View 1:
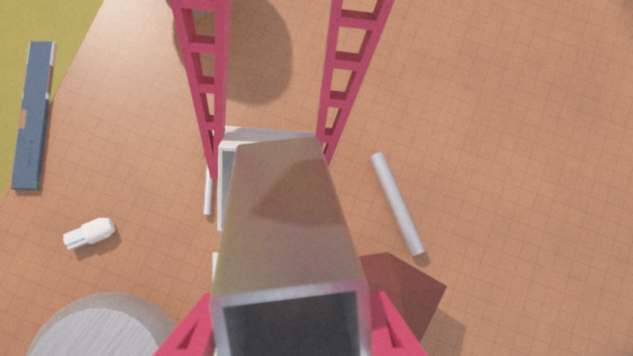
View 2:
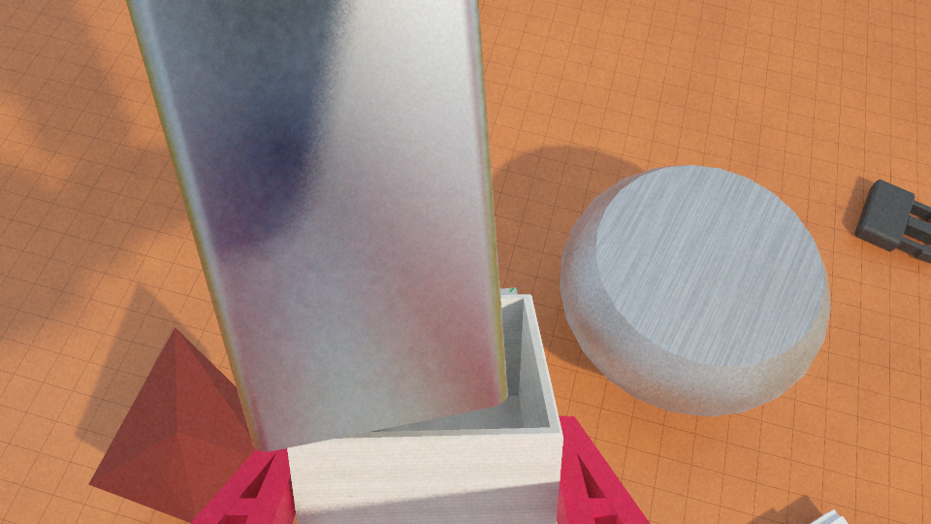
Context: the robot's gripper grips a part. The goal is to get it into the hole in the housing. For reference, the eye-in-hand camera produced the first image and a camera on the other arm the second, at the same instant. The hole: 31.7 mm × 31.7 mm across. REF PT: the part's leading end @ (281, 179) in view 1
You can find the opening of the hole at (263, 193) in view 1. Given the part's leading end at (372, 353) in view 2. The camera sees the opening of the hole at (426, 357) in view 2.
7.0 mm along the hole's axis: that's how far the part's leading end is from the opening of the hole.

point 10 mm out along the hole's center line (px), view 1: (260, 203)
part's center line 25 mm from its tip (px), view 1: (283, 206)
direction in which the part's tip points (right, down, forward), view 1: [-0.09, -0.34, 0.94]
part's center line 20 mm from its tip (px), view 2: (347, 216)
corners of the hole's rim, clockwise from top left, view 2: (327, 301), (523, 297), (550, 427), (300, 433)
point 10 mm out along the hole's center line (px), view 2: (424, 297)
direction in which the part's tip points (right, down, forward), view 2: [0.08, 0.87, 0.49]
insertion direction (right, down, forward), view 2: [-0.01, 0.88, 0.48]
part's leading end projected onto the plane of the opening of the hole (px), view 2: (374, 396)
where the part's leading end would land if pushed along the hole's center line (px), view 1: (282, 172)

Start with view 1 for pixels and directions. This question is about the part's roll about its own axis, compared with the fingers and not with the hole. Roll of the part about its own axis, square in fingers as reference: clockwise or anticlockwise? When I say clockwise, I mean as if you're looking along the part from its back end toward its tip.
anticlockwise

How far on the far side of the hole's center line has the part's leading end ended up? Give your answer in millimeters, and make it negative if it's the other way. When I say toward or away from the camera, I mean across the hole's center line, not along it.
-9.6

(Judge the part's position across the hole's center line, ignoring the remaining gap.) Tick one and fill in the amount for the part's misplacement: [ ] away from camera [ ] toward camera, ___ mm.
Toward camera, 9.6 mm

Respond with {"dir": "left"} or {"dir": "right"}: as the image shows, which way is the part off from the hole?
{"dir": "right"}

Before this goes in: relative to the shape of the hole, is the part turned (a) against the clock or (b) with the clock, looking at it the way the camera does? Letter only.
a

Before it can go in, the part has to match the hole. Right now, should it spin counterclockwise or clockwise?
clockwise

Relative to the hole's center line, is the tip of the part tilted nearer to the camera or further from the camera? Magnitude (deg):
further, 1.3 deg

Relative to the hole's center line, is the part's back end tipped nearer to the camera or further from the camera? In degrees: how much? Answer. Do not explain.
nearer, 1.3 deg

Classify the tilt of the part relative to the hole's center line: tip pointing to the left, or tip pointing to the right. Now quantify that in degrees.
left, 5.1 deg

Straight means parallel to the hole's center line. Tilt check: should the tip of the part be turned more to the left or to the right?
right

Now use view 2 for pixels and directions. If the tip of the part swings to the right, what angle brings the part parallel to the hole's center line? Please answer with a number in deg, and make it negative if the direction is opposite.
-5.2
